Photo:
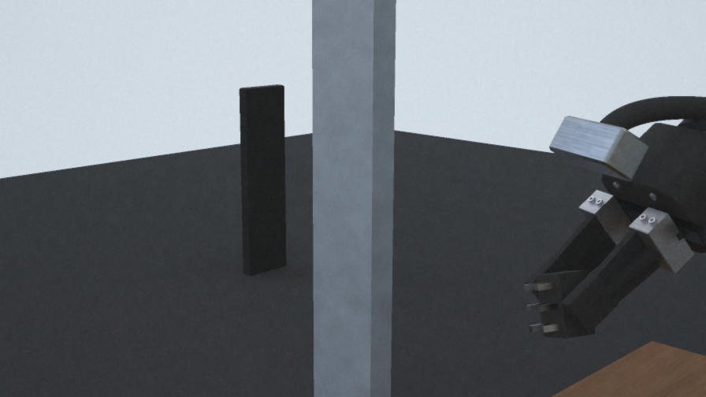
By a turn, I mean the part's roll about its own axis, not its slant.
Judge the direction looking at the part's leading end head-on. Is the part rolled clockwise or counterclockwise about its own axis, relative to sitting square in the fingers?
Counterclockwise
